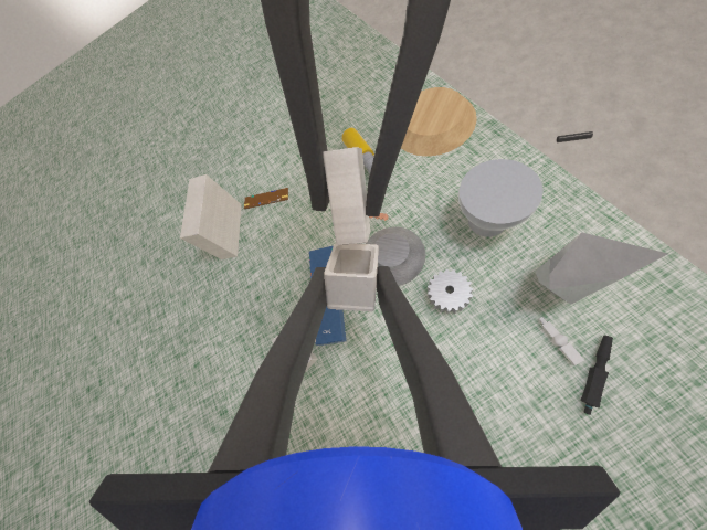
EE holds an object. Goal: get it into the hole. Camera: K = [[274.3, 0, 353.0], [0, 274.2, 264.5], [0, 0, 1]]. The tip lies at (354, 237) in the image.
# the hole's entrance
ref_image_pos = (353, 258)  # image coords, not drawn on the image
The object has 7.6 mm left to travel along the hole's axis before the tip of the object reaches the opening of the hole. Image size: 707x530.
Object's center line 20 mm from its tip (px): (349, 200)
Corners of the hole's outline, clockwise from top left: (339, 245), (371, 247), (368, 272), (331, 270)
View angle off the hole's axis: 58°

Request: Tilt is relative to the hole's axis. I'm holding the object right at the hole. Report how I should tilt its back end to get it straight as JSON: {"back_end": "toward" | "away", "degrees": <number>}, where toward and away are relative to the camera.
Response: {"back_end": "toward", "degrees": 13}

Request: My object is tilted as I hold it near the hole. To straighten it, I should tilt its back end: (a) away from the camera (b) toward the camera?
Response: b

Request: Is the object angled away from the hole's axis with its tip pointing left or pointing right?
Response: Right

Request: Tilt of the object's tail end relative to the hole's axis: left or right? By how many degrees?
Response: 6° left

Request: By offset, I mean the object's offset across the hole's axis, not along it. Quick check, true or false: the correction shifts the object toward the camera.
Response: True

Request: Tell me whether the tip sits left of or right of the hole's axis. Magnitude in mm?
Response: 0.9 mm right

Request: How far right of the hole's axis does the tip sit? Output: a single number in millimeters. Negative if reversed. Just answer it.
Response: 0.9
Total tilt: 14°
